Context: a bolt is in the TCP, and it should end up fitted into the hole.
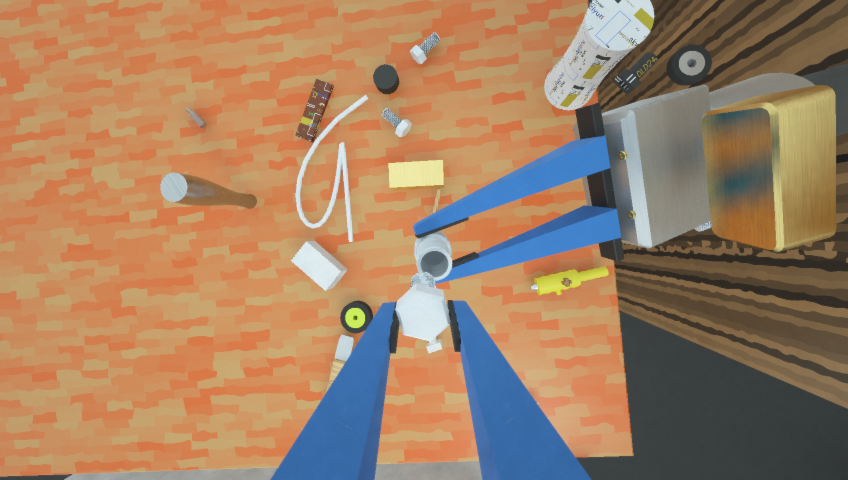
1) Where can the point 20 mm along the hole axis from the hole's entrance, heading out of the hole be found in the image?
[436, 279]
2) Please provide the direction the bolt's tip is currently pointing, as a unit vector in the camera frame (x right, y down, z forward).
[-0.01, -0.25, 0.97]
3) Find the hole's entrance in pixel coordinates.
[434, 264]
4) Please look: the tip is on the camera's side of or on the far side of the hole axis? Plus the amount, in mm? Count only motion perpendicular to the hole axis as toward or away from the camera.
far side, 7.7 mm
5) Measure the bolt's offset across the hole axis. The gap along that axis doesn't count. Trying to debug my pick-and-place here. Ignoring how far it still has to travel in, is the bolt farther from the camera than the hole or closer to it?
Farther
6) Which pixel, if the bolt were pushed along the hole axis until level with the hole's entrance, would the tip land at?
[422, 280]
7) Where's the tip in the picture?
[422, 283]
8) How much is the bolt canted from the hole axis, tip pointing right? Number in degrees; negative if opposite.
0
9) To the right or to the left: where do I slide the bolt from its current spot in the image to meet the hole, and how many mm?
To the right, 6.1 mm
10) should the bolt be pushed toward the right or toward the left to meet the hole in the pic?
toward the right
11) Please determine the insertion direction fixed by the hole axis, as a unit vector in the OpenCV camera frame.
[-0.01, -0.25, 0.97]
